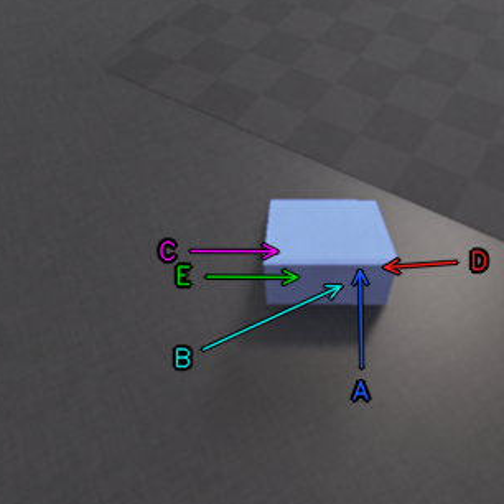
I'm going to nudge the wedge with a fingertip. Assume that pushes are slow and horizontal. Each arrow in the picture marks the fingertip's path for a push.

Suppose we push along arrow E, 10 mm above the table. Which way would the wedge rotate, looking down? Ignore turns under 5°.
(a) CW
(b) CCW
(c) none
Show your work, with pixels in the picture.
The push goes from (206, 276) to (296, 277).
In the picture, it goes mostly right.
The center of mass is at (326, 250).
The push's line passes below the center of mass.
Pushing right, below the center of mass, turns it counterclockwise.
Answer: b
